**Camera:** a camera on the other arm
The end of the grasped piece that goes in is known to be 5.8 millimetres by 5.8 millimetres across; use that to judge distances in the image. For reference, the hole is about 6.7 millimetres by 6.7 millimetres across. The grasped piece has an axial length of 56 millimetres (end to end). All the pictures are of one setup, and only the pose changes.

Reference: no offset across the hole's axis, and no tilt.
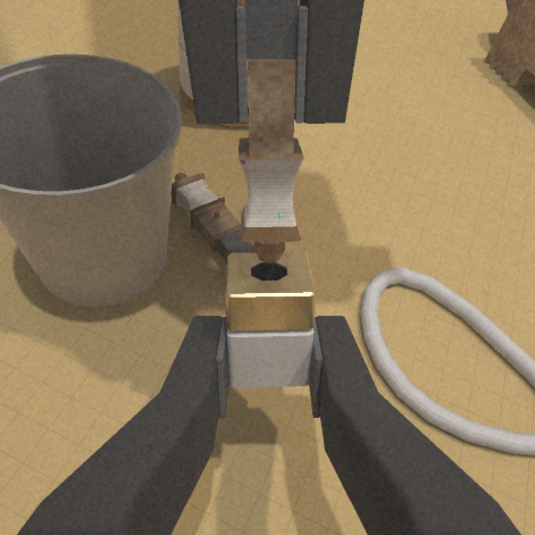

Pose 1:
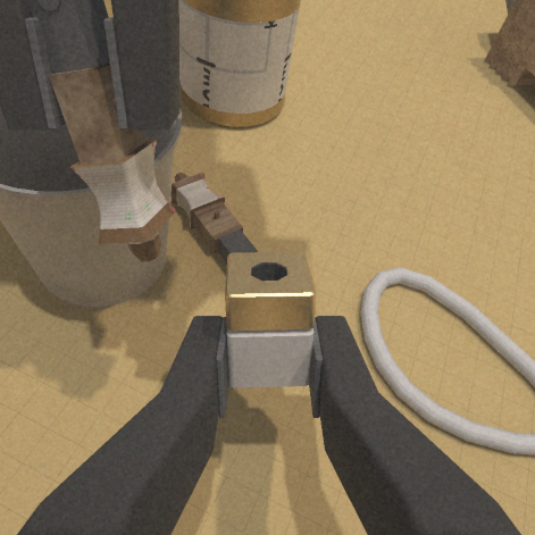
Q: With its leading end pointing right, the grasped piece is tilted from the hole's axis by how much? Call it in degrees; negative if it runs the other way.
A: 9
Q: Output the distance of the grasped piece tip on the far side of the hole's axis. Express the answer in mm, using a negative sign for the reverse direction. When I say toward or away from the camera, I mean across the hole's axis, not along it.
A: 6.2
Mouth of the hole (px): (269, 271)

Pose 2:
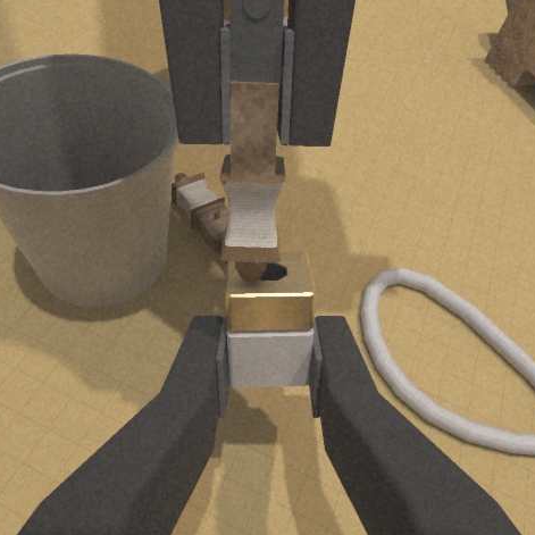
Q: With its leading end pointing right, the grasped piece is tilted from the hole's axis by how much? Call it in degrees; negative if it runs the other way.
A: -2
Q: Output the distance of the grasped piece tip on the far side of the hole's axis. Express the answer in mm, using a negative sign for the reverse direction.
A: -2.0
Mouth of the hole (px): (269, 271)

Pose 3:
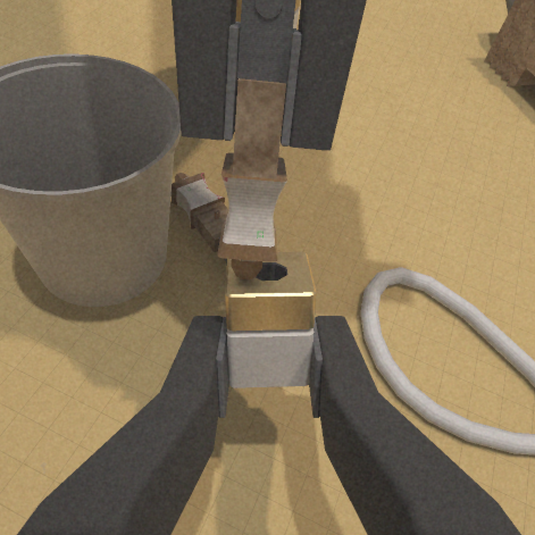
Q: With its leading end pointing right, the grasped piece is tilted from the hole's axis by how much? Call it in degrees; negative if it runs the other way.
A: -5
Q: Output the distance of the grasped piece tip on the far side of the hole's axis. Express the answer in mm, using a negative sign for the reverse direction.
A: -1.8
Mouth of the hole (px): (269, 271)

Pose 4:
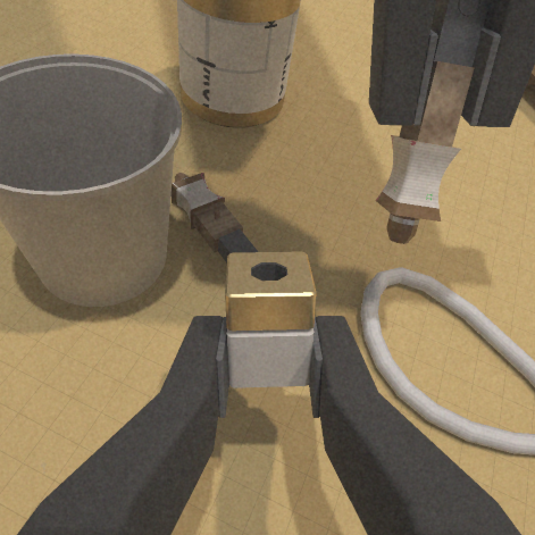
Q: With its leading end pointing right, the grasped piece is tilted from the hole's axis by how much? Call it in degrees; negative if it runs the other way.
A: -7
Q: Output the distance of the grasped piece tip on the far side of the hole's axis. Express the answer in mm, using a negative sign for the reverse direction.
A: 16.9
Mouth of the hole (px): (269, 271)

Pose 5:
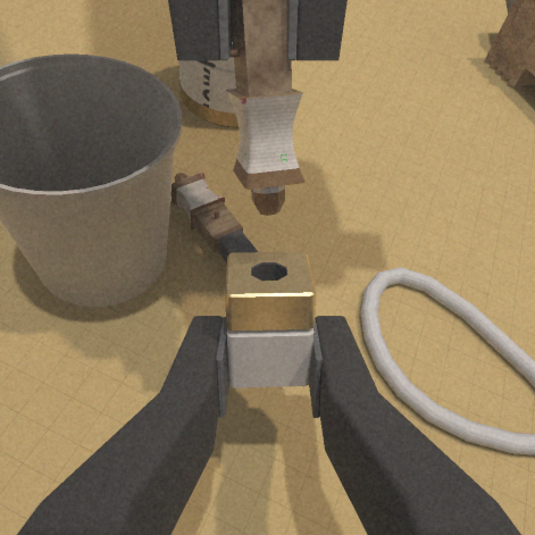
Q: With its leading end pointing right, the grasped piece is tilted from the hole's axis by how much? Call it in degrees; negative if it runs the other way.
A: 3
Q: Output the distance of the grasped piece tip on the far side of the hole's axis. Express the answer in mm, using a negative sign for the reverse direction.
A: 2.1
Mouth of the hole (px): (269, 271)

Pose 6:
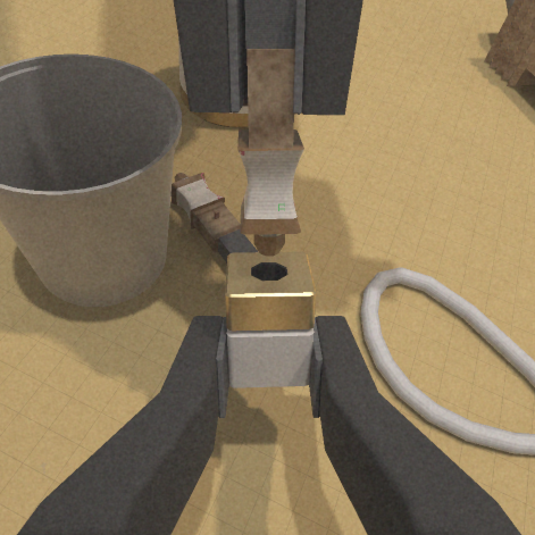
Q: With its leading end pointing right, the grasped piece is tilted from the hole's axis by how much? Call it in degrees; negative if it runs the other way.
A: 0
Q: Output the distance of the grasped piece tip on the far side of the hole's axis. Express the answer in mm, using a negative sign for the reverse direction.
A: -0.1
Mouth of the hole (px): (269, 271)

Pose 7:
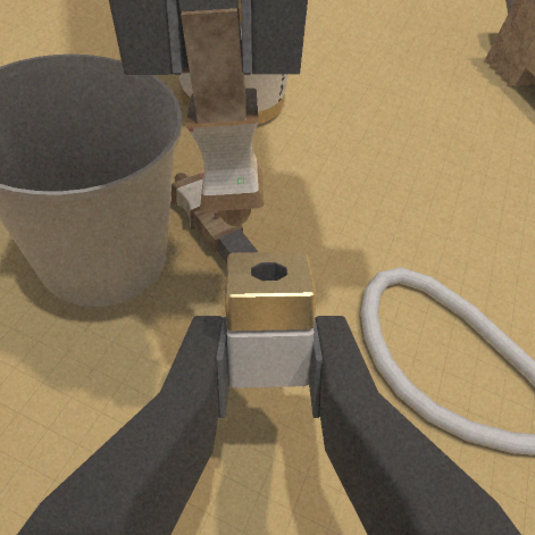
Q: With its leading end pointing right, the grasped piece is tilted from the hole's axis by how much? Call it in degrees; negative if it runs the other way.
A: 3
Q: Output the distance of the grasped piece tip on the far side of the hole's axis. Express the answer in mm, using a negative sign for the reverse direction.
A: -0.3
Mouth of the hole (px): (269, 271)
